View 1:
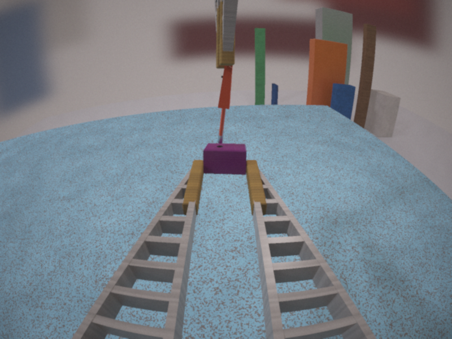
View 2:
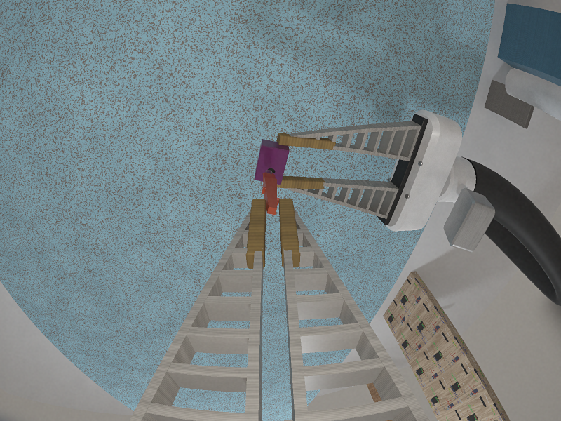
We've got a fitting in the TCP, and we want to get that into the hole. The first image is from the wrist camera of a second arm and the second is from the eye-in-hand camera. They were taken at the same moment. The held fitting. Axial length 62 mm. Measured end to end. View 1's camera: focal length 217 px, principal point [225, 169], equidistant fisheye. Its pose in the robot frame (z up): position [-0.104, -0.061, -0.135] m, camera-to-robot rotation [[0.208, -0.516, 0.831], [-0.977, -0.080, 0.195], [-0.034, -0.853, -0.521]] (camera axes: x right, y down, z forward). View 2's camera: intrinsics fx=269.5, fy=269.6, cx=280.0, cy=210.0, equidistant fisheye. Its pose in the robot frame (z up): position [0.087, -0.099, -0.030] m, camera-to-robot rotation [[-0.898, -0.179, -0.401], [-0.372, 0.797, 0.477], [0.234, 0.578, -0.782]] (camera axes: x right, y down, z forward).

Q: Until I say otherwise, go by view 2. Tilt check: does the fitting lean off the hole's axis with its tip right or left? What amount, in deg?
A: 2° left
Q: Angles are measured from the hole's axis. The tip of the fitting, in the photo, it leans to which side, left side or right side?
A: left
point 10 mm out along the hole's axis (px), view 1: [219, 131]
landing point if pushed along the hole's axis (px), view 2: [268, 170]
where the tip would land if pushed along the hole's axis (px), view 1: [220, 145]
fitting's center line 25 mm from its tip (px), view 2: [269, 184]
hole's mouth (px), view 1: [219, 146]
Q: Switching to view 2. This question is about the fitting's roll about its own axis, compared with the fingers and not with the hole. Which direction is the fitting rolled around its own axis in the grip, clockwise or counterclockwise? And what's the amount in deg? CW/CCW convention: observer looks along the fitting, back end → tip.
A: Can't tell exactly from this view: somewhere between 36° clockwise and 4° clockwise. I'd look again from closer, or from another side.
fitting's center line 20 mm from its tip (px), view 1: [223, 112]
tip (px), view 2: [268, 171]
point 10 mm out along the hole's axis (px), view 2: [271, 176]
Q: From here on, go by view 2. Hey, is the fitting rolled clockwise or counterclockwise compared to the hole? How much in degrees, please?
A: Unclear from this view: somewhere between 11° clockwise and 22° counterclockwise. A closer look or another angle would help.
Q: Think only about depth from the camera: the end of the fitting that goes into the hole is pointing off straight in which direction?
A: Away from the camera
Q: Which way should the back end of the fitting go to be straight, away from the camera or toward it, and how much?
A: Away from the camera, 6 degrees.
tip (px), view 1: [220, 142]
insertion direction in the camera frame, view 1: [-0.01, 0.95, 0.33]
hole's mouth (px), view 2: [271, 171]
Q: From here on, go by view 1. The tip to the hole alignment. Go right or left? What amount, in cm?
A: 0.01 cm left
